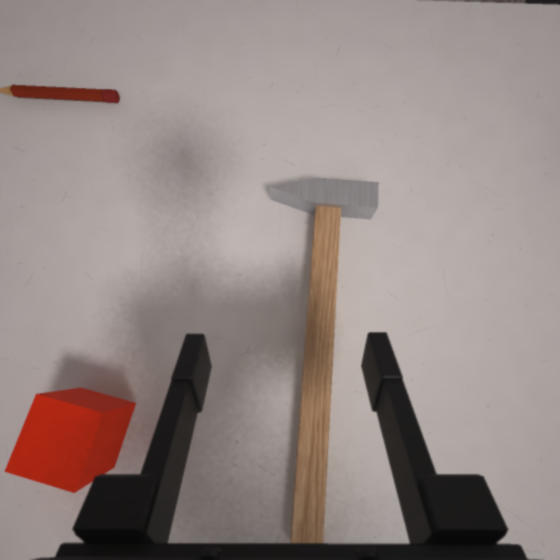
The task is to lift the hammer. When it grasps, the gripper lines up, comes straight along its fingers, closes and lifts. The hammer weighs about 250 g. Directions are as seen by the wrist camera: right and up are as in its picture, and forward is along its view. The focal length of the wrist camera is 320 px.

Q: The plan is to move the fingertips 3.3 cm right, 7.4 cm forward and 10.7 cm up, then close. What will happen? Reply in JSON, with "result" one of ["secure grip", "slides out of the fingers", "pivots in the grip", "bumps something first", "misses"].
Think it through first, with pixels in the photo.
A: Open fingertips: (282, 166) and (384, 164)
Their height above the table: 4.6 cm
Way in: clear.
Between the pads: nothing. They close 3.0 cm to the side of it.
Answer: {"result": "misses"}
